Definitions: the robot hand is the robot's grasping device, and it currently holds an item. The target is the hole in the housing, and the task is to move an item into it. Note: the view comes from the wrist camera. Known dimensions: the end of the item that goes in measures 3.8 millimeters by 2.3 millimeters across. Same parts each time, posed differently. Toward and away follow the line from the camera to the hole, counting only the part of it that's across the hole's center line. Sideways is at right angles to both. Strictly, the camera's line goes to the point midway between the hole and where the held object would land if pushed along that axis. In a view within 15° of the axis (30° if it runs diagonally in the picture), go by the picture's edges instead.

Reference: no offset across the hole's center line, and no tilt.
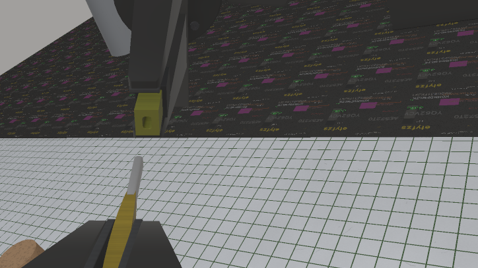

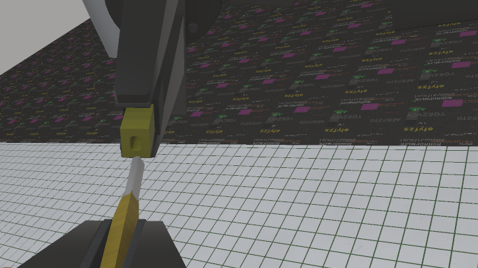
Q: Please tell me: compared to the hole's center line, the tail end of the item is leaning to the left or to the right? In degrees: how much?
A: 0°
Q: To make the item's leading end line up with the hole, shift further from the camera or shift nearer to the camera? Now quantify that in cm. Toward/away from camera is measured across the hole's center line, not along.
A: 0.5 cm nearer
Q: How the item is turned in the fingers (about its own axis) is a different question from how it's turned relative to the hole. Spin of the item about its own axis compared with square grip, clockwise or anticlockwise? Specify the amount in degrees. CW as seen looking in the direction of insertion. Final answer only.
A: 26° anticlockwise
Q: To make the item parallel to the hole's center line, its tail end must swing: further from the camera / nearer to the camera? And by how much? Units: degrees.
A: 0°
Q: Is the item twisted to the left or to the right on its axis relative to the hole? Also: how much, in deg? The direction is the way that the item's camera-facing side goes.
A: 26° left
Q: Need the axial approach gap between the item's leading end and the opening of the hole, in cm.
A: 0.1

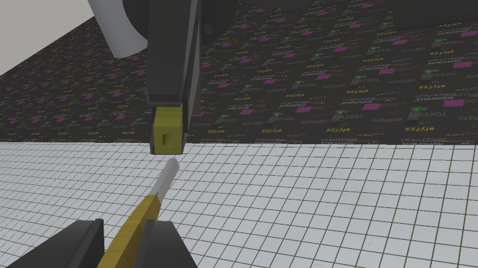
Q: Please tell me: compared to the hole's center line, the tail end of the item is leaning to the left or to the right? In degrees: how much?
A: 15° left
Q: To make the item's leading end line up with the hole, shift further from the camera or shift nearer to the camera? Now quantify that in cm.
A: 0.2 cm nearer
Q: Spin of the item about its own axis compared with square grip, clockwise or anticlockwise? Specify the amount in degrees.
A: 17° anticlockwise
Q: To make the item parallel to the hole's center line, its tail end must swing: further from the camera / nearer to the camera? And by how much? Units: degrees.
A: 2° nearer
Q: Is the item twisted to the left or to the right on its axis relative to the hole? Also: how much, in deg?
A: 17° left
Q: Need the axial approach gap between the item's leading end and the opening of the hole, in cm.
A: 0.7

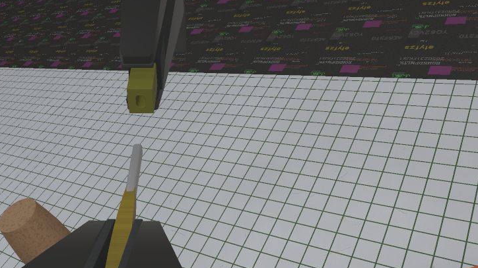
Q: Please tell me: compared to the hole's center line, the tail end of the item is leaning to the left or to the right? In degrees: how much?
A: 0°
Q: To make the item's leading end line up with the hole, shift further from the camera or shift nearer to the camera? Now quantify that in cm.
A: 0.0 cm
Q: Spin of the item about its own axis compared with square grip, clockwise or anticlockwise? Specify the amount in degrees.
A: 0°
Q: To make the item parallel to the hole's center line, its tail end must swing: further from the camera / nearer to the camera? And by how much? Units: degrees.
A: 0°
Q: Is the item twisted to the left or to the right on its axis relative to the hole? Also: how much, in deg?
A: 0°
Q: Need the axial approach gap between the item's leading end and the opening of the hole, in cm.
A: 2.1

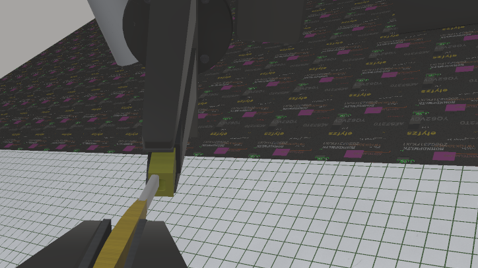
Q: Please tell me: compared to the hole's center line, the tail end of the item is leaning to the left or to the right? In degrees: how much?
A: 8° left
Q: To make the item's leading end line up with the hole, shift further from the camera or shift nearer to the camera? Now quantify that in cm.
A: 1.0 cm further
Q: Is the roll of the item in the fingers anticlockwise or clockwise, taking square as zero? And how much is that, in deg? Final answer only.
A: 1° clockwise
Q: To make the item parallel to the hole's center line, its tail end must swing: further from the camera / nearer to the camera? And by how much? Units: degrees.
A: 12° further
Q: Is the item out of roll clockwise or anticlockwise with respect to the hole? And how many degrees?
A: 0°
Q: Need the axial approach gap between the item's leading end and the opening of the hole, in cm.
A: 1.1

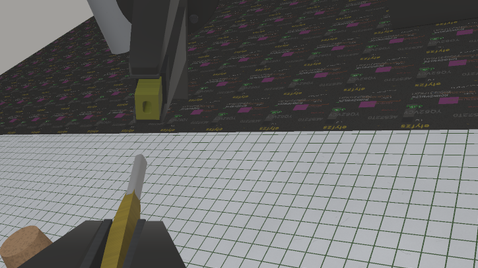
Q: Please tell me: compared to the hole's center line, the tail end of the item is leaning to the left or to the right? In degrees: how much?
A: 1° left
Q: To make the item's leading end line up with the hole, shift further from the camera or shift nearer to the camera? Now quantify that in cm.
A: 0.1 cm nearer
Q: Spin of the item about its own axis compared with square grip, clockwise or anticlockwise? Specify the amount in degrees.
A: 23° anticlockwise
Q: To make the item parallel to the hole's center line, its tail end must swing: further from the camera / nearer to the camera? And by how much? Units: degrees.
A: 2° nearer
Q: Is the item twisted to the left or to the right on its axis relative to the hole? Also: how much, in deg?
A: 23° left
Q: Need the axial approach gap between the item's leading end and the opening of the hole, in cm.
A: 2.7

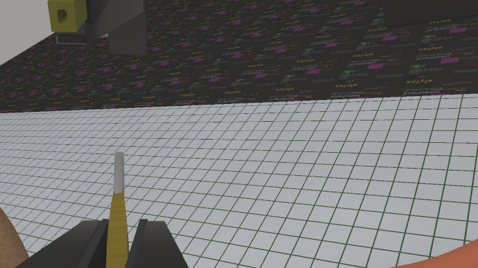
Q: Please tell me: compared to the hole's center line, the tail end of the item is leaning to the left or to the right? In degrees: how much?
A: 9° right
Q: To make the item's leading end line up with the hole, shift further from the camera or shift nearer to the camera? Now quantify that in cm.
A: 1.6 cm nearer
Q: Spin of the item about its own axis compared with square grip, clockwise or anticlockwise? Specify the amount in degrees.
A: 0°
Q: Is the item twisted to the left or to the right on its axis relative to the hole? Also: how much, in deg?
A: 1° left
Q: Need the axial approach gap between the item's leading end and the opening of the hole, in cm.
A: 2.8

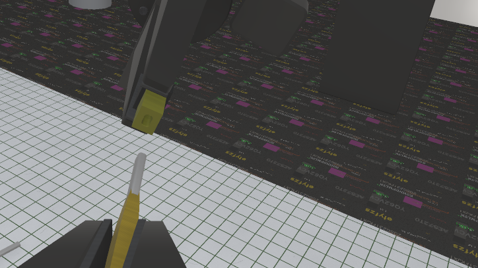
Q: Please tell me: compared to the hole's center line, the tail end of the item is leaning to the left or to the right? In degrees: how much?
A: 1° right
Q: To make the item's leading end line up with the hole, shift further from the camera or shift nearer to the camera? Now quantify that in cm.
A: 0.6 cm further
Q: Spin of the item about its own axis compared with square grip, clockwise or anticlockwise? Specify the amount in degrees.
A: 26° clockwise
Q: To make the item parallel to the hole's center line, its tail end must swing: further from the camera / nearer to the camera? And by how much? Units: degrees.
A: 2° nearer
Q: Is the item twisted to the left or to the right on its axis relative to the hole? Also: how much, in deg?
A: 0°
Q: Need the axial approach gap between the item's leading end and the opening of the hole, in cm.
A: 2.9
